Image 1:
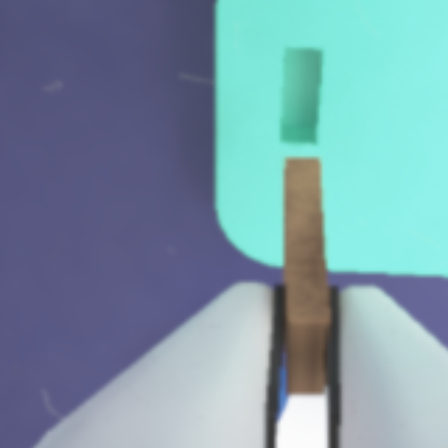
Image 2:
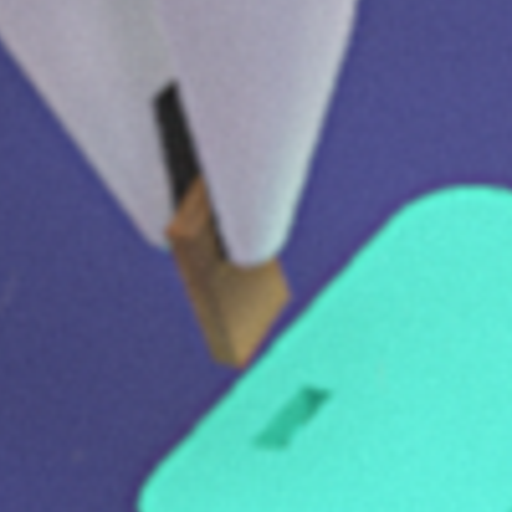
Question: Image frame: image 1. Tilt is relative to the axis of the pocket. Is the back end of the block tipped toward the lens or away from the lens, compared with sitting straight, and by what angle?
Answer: Away from the lens, 12°
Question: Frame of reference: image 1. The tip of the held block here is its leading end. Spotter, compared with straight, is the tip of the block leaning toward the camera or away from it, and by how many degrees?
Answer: Toward the camera, 12°
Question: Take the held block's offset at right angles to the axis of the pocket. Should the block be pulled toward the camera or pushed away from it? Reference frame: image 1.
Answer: pulled
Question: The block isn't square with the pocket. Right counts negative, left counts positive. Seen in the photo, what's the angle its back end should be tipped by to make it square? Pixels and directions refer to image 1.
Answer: 2°
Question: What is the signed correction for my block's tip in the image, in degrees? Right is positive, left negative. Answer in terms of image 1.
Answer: 2°
